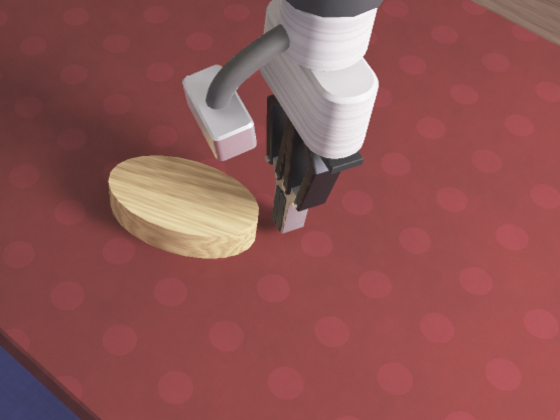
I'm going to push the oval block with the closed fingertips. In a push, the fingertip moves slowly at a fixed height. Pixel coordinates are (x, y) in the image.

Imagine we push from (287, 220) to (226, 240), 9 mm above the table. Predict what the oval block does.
It slides, and turns clockwise by about 20° (seen from above).
